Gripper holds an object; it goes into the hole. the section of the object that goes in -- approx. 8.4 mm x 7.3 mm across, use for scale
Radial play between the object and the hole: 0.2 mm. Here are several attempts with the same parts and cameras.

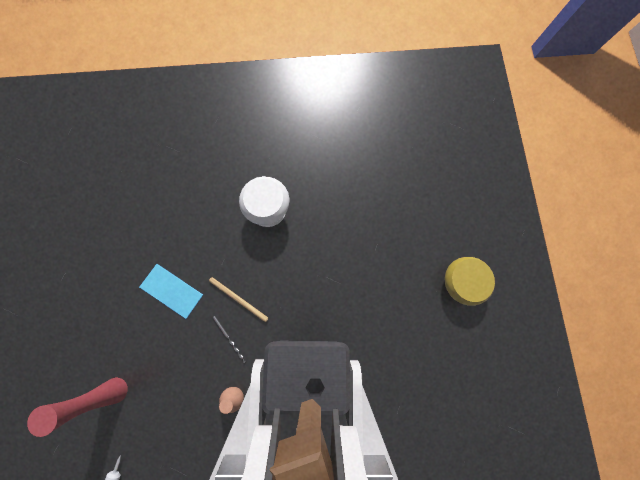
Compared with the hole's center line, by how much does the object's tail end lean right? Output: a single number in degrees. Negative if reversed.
-1.7
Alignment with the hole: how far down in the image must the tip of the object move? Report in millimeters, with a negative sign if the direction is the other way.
-3.9
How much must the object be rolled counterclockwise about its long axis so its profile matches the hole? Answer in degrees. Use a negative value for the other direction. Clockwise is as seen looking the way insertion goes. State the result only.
-19.0
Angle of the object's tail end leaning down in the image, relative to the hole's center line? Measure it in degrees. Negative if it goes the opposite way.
5.6
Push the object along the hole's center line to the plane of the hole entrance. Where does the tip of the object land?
(309, 397)
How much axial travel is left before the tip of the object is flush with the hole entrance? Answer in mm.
Unclear from nearly end-on: roughly 23 to 41 mm. A look from the side would help.

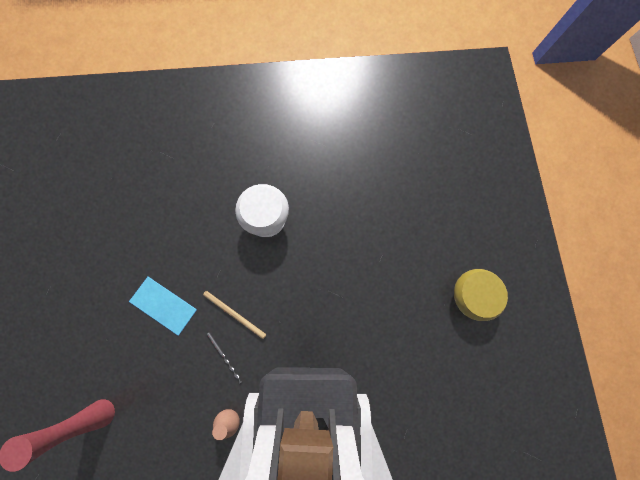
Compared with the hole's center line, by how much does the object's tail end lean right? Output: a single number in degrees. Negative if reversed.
0.0
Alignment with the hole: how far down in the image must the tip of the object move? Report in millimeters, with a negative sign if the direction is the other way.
4.7
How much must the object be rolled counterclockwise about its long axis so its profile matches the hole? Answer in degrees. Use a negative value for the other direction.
2.5
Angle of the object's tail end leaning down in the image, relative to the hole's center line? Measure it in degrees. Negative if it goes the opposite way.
0.0
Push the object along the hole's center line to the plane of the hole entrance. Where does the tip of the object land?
(306, 415)
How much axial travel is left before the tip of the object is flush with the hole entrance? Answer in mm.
Unclear from nearly end-on: roughly 6 to 22 mm. A look from the side would help.
